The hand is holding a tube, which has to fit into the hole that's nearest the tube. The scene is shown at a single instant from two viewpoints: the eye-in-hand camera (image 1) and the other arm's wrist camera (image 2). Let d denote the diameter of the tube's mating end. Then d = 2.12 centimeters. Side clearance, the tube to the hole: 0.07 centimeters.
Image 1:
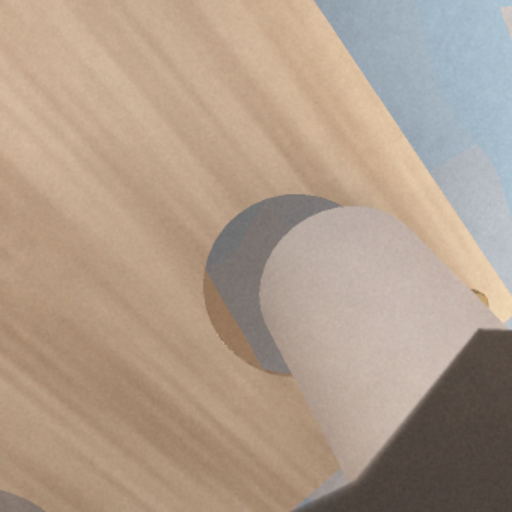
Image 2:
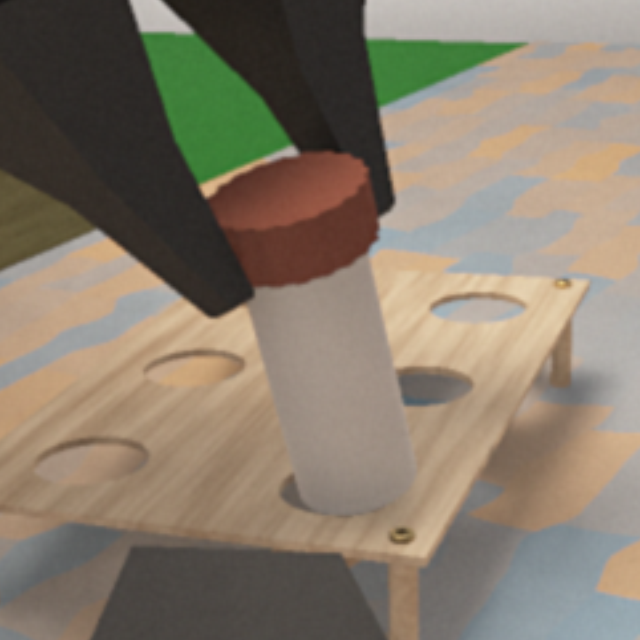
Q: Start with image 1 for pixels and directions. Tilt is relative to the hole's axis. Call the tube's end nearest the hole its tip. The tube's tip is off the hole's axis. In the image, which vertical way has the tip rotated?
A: Up
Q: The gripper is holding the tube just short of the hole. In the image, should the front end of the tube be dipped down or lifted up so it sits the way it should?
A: down
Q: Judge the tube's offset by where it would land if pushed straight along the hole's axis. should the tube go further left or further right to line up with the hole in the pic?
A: further left
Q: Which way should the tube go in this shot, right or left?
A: It should go left.
